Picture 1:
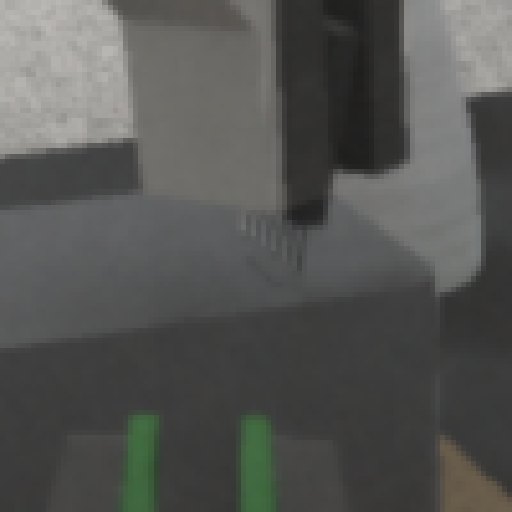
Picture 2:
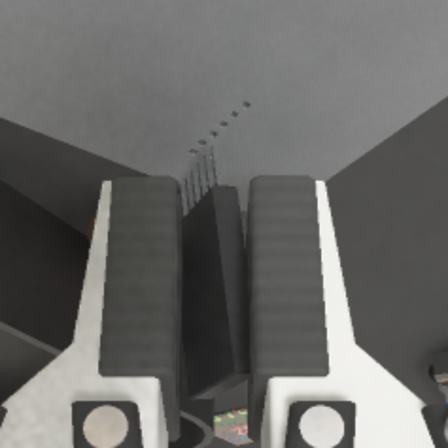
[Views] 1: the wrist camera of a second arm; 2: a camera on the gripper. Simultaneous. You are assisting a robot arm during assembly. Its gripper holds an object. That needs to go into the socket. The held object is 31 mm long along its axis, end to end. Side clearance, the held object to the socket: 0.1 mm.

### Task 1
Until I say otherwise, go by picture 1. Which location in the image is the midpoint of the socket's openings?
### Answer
[261, 270]
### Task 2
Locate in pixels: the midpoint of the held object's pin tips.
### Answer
[269, 253]
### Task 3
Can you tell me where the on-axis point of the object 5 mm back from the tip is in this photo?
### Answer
[276, 216]
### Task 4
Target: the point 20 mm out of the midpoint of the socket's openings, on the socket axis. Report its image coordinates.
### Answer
[252, 120]
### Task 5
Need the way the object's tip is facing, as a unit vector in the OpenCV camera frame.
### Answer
[-0.17, 0.94, 0.29]
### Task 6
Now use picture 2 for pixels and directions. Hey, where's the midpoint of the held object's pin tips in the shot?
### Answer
[197, 166]
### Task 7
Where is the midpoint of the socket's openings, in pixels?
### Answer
[217, 129]
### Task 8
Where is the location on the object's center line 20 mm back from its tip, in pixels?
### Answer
[213, 303]
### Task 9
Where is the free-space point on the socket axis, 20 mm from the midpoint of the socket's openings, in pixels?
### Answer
[218, 254]
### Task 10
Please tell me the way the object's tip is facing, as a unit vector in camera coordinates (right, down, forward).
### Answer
[-0.11, -0.94, 0.33]
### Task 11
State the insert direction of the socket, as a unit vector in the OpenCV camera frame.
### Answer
[0.00, -0.86, 0.51]
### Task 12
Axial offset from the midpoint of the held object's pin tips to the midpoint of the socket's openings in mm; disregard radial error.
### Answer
3.6 mm
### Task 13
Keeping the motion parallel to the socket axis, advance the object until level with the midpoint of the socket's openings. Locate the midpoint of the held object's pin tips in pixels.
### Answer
[197, 146]
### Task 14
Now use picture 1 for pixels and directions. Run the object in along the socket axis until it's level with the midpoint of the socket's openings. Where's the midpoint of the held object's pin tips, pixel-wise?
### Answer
[270, 281]
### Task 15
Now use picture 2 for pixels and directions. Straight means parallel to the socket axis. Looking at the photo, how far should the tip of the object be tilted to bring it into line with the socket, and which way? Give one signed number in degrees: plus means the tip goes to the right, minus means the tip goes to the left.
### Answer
6.6°
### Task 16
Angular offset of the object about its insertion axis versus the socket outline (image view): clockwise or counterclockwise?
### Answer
counterclockwise
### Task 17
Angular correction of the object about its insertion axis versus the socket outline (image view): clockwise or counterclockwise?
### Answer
clockwise
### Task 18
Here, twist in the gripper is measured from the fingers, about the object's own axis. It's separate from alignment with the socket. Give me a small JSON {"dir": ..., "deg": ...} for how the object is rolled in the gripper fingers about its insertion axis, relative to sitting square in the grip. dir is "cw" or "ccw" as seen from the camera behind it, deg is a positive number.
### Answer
{"dir": "cw", "deg": 21.7}
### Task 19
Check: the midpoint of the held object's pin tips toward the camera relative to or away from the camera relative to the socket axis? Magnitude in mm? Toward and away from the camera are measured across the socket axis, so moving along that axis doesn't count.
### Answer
3.8 mm away
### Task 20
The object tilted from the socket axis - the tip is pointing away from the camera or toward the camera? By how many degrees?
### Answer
11.1° toward
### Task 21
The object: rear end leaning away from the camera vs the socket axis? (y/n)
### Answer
Yes
